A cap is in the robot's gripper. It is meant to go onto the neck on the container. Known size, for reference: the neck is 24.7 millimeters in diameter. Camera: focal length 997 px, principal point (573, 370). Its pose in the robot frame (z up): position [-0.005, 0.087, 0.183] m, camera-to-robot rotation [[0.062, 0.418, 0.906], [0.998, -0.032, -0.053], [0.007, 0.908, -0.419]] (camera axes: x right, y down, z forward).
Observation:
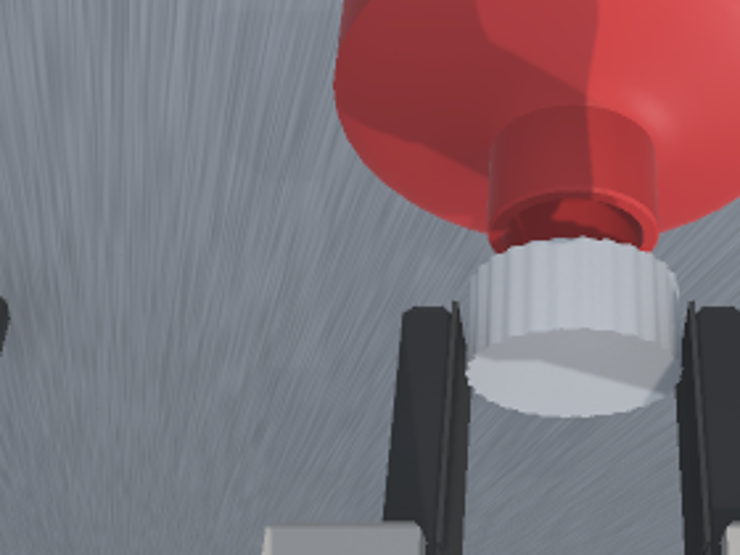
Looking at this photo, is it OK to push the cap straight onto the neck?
Yes. It's lined up and straight, so guide it straight on.

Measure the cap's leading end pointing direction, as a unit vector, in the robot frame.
[-0.01, 0.00, -1.00]

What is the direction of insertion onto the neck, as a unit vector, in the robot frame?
[0.00, 0.00, -1.00]

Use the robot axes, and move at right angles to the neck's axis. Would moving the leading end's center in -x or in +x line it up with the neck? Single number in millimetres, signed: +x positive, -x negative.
0.0

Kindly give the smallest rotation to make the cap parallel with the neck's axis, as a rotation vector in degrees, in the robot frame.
[0, 0, 0]
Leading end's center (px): (573, 292)
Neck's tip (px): (573, 239)
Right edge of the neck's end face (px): (655, 238)
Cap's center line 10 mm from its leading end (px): (574, 357)
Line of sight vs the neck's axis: 58°
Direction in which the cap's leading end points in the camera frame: [-0.01, -0.91, 0.41]
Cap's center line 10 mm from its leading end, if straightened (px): (573, 357)
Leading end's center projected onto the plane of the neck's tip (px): (573, 239)
